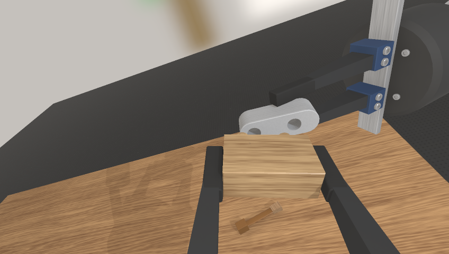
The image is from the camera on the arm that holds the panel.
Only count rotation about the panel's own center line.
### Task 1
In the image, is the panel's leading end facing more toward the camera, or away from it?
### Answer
away
